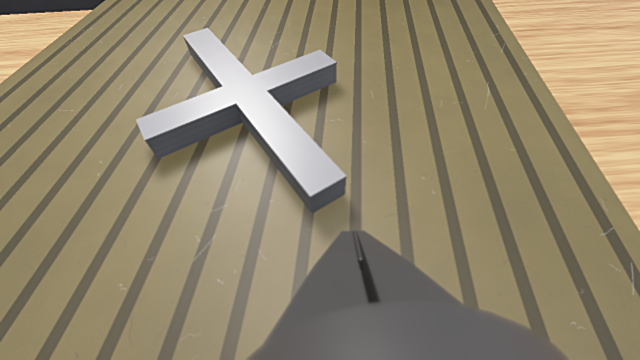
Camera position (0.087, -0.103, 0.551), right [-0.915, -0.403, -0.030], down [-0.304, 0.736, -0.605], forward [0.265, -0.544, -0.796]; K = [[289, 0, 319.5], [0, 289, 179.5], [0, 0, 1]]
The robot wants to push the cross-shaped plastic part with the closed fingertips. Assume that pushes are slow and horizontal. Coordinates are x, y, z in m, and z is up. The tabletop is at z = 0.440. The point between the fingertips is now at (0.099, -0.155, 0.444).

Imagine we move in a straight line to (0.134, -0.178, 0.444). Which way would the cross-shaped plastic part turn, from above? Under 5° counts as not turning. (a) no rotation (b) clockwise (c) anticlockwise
a

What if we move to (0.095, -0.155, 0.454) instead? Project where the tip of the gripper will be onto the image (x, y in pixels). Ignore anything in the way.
(364, 227)

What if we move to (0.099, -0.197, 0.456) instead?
(386, 145)
